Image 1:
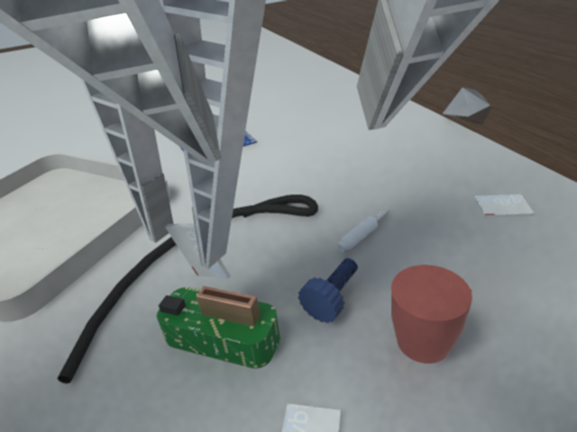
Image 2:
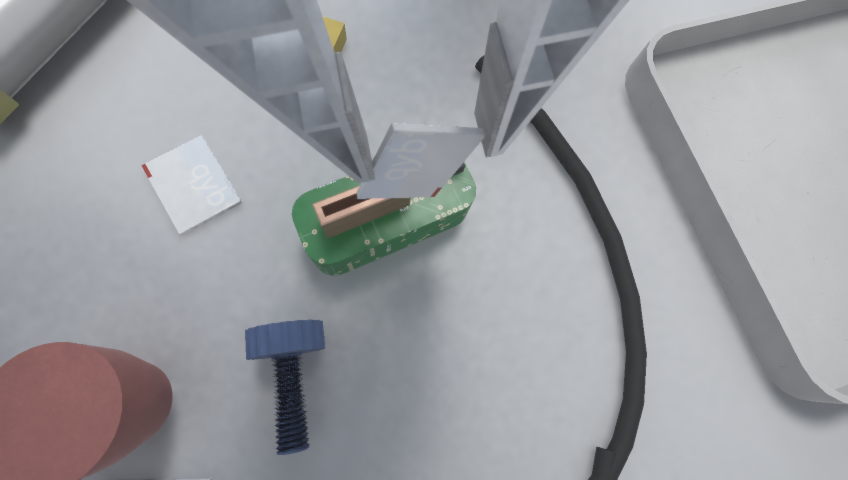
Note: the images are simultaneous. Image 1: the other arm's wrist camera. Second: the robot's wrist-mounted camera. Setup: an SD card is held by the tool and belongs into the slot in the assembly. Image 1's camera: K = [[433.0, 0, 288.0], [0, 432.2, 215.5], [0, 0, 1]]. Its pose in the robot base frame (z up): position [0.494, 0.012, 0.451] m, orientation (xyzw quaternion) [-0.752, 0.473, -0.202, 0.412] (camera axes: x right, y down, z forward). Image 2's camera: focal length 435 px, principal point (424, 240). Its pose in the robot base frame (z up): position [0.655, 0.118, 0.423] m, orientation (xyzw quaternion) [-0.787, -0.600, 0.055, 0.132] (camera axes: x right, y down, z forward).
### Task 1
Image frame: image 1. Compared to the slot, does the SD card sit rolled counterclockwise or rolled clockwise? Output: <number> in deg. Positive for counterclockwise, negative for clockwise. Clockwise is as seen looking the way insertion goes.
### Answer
-13
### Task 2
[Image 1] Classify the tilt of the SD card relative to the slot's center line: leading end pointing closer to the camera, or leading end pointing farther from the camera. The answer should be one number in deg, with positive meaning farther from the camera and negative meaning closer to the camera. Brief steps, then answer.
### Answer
If it were straight, the SD card would be seen about 49° from end-on
It's seen about 62° from end-on
Its tail end leans 62 - 49 = 13° farther from the camera, so its leading end points closer to the camera
Answer: -13
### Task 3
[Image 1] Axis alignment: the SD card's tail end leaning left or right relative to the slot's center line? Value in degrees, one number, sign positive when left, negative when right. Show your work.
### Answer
Leading end at (213, 276)
30 mm back along its center line: (183, 228)
If it were straight, that would be at (201, 228)
The difference has a component of 18.1 px left
At about 2.21 px/mm, that's 18.1 / 2.21 = 8.2 mm
Its tail end leans asin(8.2 / 30) = 16° that way, so its leading end points right
Answer: 16
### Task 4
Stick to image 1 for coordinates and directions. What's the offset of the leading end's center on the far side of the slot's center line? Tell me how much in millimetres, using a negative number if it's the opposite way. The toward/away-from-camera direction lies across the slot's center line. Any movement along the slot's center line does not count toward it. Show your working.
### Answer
Image 1: leading end at (213, 276), slot at (226, 295)
Image 2: leading end at (396, 195), slot at (362, 196)
Let g be the gap along the axis, d the offset away from image 1's camera, and s the offset to the right in image 1
s ≈ -3.6 mm
In image 1 it looks 11.1 mm out along the axis: 0.72 g + 0.7 d + 0.01 s = 11.1
In image 2 it looks -1.2 mm out along the axis: 0.37 g - 0.6 d - 0.71 s = -1.2
Solving: g = 5.9 mm, d = 9.9 mm
Answer: 9.9
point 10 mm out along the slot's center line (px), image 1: (222, 281)
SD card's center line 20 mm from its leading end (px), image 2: (422, 157)
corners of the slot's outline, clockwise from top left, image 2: (320, 206), (398, 176), (402, 186), (325, 217)
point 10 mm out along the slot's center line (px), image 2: (360, 183)
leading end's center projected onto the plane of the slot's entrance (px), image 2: (396, 202)
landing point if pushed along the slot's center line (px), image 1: (215, 284)
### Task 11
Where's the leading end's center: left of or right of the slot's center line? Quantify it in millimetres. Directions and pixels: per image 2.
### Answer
10.2 mm right
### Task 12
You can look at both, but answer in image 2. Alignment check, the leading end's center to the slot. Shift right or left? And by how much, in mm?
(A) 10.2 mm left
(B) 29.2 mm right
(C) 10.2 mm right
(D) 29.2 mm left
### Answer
A
